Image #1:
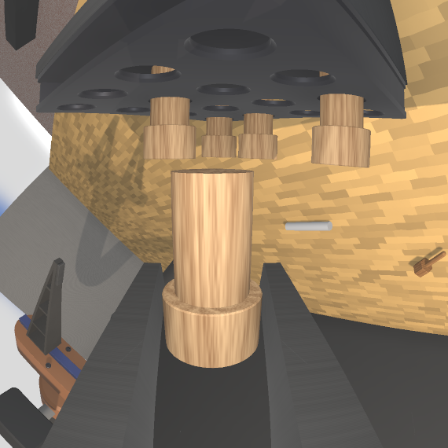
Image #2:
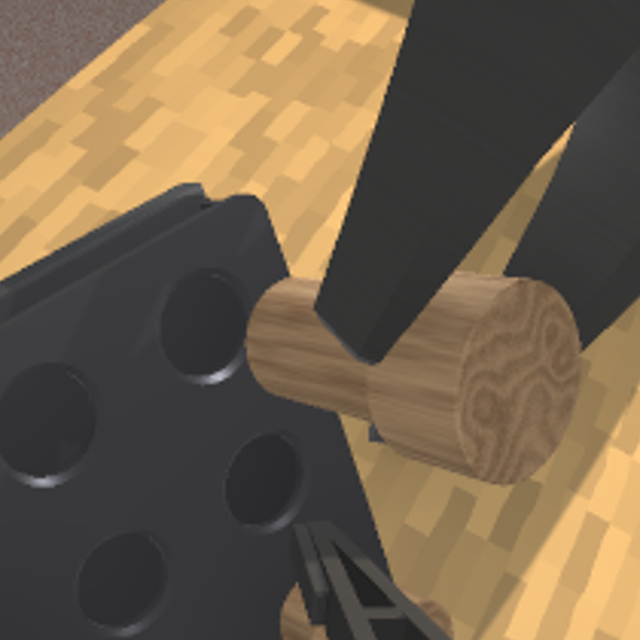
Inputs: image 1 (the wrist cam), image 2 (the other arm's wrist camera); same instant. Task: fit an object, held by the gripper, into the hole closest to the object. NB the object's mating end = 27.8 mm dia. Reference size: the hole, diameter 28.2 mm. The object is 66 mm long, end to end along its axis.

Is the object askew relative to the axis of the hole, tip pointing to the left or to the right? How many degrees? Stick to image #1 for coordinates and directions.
1° left

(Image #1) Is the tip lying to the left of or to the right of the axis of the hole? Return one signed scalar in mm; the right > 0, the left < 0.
-5.6

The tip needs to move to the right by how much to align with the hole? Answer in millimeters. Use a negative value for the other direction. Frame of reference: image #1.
+5.6

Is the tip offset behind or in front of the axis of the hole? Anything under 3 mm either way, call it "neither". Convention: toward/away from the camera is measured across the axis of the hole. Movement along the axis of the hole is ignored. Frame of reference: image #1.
neither
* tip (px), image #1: [212, 170]
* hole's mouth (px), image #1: [230, 46]
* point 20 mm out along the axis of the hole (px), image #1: [229, 101]
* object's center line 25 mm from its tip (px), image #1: [212, 242]
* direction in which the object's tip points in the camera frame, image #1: [0.00, -0.97, -0.22]
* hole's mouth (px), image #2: [207, 326]
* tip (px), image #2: [294, 337]
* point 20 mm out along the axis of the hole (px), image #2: [251, 335]
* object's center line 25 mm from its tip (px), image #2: [369, 352]
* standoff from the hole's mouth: 43.8 mm
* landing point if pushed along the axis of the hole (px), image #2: [192, 317]
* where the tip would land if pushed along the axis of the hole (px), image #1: [213, 45]

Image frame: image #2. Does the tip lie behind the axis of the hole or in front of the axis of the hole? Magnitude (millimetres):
5.5 mm in front
